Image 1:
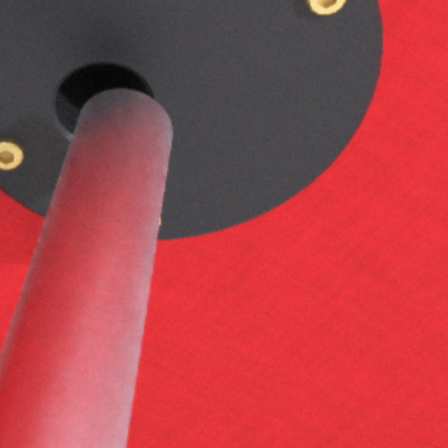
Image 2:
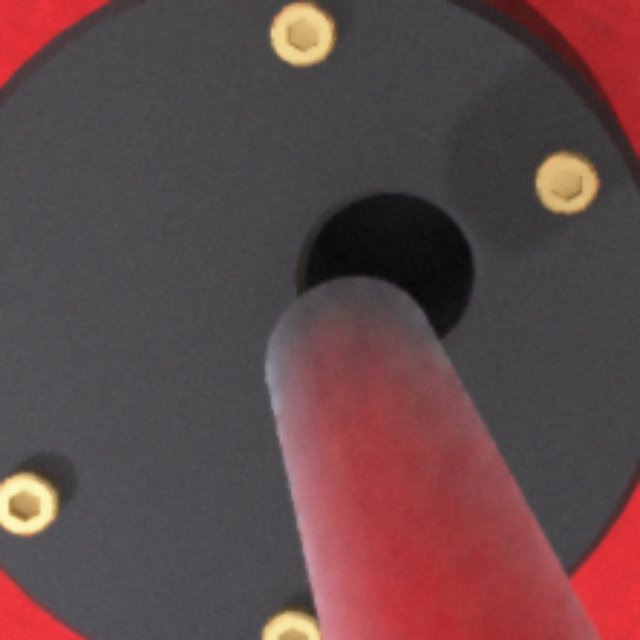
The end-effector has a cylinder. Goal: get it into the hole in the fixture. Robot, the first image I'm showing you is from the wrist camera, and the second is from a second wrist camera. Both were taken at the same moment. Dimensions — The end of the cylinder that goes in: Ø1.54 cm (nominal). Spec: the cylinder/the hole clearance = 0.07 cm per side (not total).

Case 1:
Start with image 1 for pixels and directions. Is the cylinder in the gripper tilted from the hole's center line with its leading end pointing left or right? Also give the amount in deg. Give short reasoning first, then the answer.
Leading end at (124, 129)
50 mm back along its center line: (66, 371)
If it were straight, that would be at (154, 383)
The difference has a component of 86.0 px left
At about 8.94 px/mm, that's 86.0 / 8.94 = 9.6 mm
Its rear end leans asin(9.6 / 50) = 11° that way, so its leading end points right
=> right, 11 degrees
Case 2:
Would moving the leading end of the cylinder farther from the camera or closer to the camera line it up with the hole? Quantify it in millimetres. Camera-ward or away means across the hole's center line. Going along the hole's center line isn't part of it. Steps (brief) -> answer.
Image 1: leading end at (124, 129), hole at (102, 107)
Image 2: leading end at (350, 358), hole at (390, 278)
Let g be the gap along the axis, d the offset away from image 1's camera, and s the offset to the right in image 1
s ≈ 3.4 mm
In image 1 it looks 3.9 mm out along the axis: 0.54 g + 0.84 d - 0.02 s = 3.9
In image 2 it looks 7.6 mm out along the axis: 0.29 g - 0.93 d + 0.23 s = 7.6
Solving: g = 12.6 mm, d = -3.4 mm
=> farther, 3.4 mm
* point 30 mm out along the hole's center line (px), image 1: (110, 217)
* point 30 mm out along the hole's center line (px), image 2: (374, 387)
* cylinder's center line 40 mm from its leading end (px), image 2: (426, 560)
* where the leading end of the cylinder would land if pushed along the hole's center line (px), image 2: (359, 314)
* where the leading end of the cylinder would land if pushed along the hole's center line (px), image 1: (119, 89)
